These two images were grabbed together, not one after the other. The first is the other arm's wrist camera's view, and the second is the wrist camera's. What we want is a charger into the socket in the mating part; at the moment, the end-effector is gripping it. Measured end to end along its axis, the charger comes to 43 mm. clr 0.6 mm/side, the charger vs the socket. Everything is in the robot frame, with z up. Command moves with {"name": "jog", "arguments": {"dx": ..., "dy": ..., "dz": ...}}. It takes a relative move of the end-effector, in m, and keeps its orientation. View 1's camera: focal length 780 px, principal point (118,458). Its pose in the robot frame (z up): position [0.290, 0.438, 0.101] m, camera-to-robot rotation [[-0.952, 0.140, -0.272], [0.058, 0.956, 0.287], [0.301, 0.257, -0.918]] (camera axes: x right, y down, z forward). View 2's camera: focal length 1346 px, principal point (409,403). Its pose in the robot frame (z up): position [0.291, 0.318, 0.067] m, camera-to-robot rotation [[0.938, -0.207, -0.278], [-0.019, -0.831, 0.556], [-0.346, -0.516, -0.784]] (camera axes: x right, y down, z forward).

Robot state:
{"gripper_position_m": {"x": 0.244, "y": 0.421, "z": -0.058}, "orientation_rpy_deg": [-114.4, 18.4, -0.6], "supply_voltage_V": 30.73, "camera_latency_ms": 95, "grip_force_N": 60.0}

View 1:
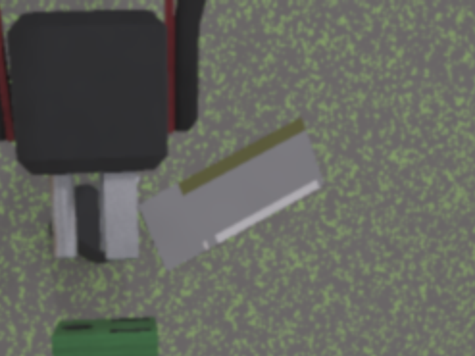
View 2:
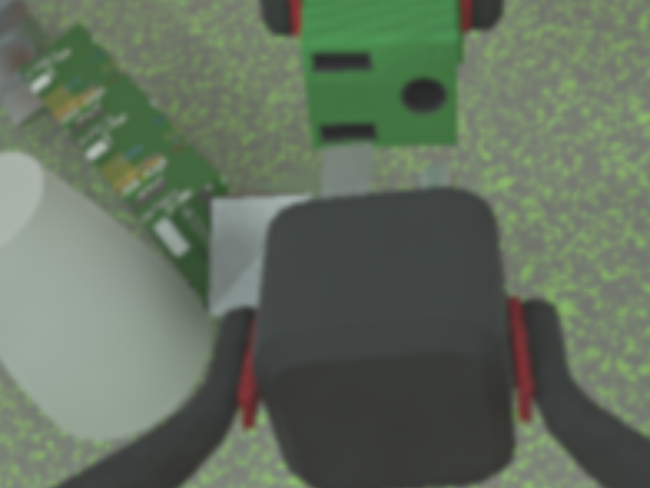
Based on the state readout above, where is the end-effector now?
{"x": 0.244, "y": 0.421, "z": -0.058}
